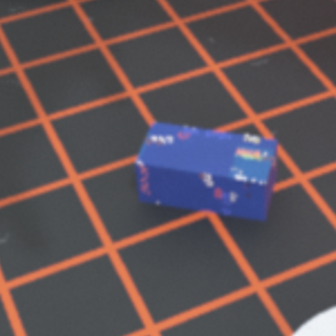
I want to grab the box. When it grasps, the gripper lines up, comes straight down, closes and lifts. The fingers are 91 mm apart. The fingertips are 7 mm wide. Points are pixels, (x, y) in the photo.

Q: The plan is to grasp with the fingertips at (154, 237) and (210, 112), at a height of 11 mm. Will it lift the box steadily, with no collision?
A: Yes
